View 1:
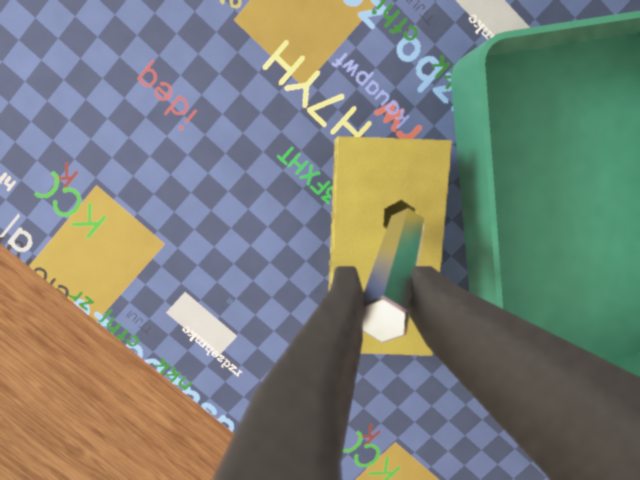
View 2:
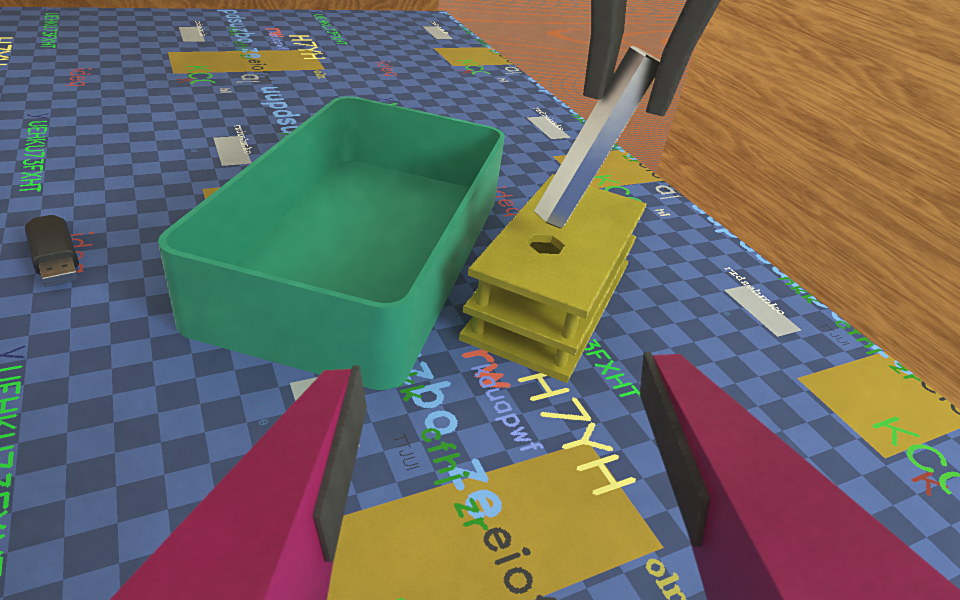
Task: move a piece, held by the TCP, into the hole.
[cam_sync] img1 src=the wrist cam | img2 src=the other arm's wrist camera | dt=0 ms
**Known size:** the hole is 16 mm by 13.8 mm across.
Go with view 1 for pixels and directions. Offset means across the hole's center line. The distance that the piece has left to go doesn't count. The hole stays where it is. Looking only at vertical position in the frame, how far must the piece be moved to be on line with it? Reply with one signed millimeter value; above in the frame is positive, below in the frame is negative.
+1 mm

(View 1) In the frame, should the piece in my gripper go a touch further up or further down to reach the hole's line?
up

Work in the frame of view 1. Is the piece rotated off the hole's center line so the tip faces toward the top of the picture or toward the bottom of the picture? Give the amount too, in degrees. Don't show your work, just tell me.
Up, 13 deg

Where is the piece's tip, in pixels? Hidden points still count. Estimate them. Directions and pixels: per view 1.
(407, 224)

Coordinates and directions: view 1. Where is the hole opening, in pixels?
(400, 218)

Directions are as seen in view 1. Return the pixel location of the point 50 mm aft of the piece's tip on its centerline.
(391, 284)

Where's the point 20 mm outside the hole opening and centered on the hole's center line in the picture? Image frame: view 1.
(409, 225)

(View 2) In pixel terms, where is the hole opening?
(546, 243)

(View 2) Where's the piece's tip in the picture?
(549, 218)

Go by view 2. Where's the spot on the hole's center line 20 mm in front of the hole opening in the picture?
(555, 201)

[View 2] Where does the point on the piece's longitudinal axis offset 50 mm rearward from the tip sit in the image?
(616, 106)

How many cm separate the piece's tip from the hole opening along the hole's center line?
1.1 cm

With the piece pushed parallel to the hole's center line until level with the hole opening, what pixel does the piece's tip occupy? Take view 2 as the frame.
(544, 241)

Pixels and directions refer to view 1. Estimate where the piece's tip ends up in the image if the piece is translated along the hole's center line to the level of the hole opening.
(402, 221)

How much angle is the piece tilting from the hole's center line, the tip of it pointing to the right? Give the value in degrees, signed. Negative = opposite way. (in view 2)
-18
